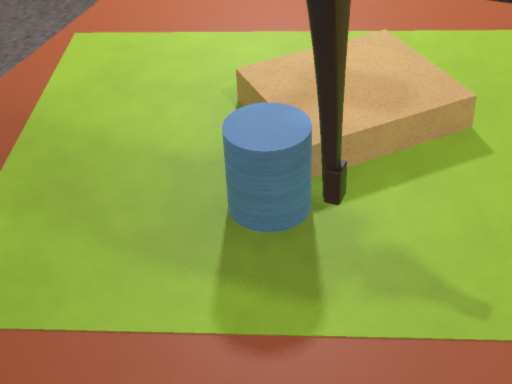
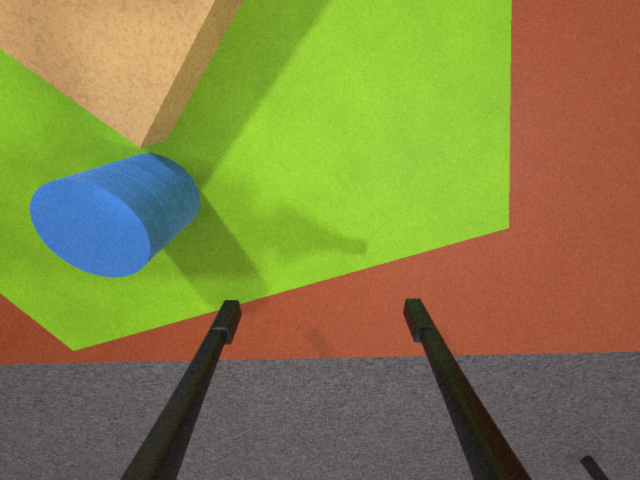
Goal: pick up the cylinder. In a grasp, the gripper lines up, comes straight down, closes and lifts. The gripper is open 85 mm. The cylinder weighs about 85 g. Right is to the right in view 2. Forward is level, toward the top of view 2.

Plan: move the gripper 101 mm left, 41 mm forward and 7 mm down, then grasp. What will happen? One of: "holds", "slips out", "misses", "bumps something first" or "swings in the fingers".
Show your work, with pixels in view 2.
Open fingertips: [15, 231] and [196, 229]
Their height above the table: 45 mm
Way in: clear.
The fingers overlap it by 8 mm from their tips.
Width at the pads: 47 mm
Once gripped, the pads press on it head-on.
Weight: about 85 g
Center of mass: [132, 209], 3 mm horizontally from the middle of where it's gripped
The pads can hold that.
Answer: holds

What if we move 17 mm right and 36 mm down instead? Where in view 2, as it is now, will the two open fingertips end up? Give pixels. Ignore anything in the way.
[282, 267] and [413, 266]

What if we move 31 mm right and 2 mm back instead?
[299, 310] and [461, 308]

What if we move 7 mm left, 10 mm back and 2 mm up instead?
[229, 323] and [387, 322]

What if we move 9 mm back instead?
[243, 320] and [400, 318]

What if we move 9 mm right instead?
[257, 307] and [420, 305]

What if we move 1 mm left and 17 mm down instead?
[248, 286] and [394, 285]

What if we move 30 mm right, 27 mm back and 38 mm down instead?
[303, 297] and [424, 295]

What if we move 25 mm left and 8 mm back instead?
[196, 317] and [354, 316]
